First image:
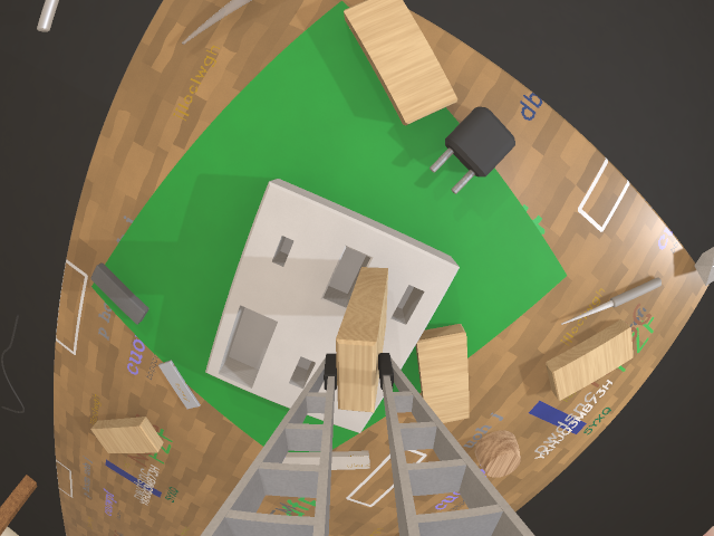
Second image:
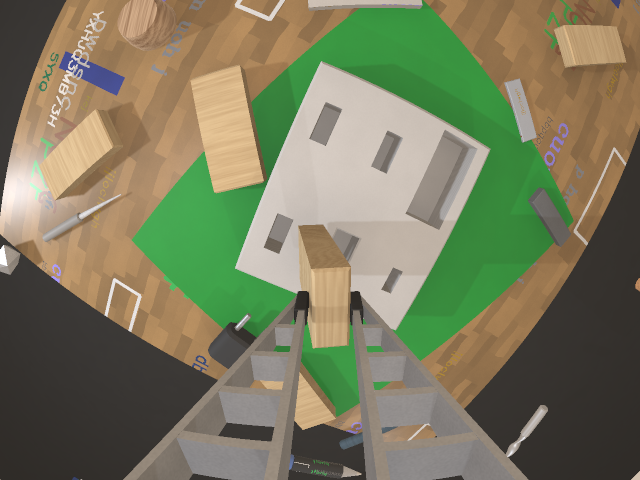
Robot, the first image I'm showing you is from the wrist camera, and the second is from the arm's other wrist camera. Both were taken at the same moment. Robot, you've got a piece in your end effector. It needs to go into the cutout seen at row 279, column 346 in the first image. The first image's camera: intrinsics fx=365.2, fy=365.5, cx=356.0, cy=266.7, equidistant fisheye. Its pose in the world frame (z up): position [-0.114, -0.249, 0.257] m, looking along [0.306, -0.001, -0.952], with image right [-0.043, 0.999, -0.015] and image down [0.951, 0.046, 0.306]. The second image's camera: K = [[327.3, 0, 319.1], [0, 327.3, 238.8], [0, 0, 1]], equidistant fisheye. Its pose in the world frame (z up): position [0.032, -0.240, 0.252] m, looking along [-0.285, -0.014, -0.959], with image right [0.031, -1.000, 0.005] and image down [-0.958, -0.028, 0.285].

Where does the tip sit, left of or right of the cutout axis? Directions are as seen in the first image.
Right
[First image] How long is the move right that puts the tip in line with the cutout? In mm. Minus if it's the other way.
-16.8
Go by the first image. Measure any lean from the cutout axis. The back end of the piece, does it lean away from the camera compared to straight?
Yes
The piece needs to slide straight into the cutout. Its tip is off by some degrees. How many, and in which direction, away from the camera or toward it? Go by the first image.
2 degrees, toward the camera.
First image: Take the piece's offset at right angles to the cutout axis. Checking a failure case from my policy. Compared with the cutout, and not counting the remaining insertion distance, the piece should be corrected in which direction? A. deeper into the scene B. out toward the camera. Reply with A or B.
B
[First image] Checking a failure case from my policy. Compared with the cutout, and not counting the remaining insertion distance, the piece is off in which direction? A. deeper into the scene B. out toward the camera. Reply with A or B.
A
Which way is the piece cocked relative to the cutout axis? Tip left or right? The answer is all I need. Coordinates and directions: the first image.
Right
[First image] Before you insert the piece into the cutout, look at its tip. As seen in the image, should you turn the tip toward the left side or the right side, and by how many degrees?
The left side, 7 degrees
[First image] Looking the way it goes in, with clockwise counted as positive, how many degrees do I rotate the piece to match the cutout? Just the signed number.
+24
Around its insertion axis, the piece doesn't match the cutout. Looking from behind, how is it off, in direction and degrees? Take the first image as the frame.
Counter-clockwise by 24°
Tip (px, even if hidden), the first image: (374, 295)
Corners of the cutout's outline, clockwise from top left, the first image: (346, 247), (370, 258), (346, 308), (322, 298)
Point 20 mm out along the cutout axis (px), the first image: (344, 291)
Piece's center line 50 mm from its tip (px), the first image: (364, 339)
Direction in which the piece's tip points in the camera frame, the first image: [0.13, -0.34, 0.93]
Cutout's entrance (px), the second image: (337, 258)
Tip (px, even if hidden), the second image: (310, 252)
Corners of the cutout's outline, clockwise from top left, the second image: (337, 229), (359, 238), (336, 285), (315, 276)
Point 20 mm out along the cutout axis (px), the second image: (339, 269)
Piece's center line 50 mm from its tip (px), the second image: (321, 281)
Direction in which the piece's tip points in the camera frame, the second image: [-0.12, -0.25, 0.96]
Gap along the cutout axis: 7.8 mm
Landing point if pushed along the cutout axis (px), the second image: (311, 248)
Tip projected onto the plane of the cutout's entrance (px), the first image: (374, 290)
